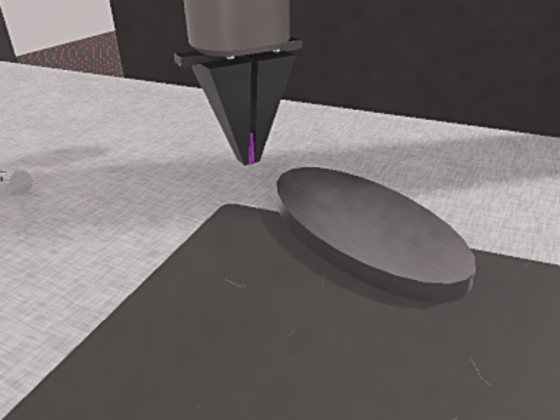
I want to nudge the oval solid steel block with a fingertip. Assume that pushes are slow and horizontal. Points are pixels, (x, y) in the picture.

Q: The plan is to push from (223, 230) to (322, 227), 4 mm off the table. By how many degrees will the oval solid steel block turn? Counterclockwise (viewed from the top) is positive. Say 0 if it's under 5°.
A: 0
